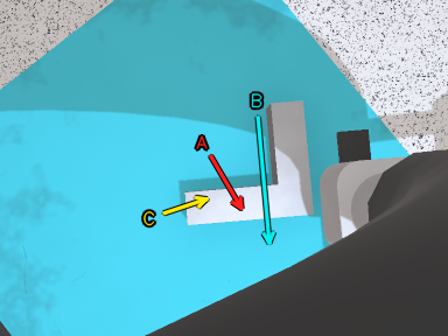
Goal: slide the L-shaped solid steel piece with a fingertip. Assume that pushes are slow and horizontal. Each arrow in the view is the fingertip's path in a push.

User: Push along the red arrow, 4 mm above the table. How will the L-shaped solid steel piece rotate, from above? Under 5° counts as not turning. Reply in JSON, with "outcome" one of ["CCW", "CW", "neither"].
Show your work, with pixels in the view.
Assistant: The push goes from (211, 156) to (241, 208).
In the view, it goes mostly down.
The center of mass is at (263, 179).
The push's line passes left of the center of mass.
Pushing down, left of the center of mass, turns it counterclockwise.
Answer: {"outcome": "CCW"}
